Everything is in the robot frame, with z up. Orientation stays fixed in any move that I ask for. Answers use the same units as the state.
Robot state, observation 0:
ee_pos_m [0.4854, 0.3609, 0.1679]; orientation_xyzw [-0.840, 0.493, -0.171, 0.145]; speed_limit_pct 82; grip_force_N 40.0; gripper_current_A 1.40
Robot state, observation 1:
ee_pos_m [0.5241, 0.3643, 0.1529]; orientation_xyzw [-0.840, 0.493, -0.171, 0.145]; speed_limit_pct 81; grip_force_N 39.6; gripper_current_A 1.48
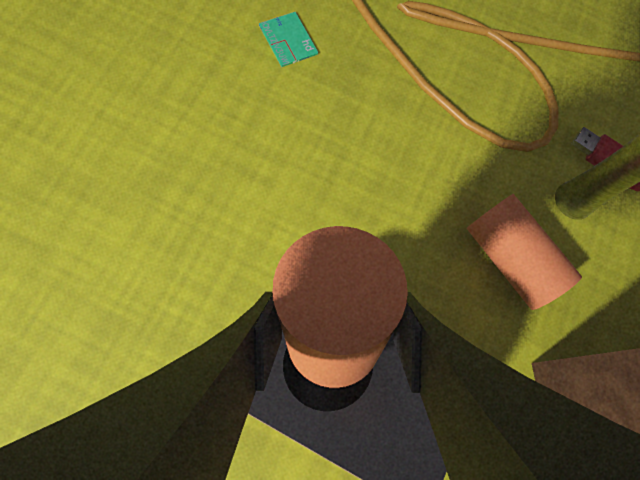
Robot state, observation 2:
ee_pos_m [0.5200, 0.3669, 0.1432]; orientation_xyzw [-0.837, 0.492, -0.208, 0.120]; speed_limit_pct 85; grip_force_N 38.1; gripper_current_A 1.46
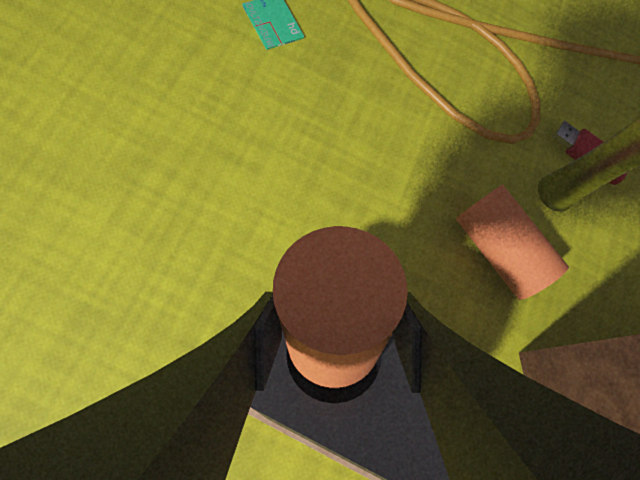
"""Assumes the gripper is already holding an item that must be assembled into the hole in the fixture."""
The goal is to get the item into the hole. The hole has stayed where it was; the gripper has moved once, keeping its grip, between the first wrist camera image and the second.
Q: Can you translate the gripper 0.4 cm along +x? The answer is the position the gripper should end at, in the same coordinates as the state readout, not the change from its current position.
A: [0.5240, 0.3669, 0.1432]
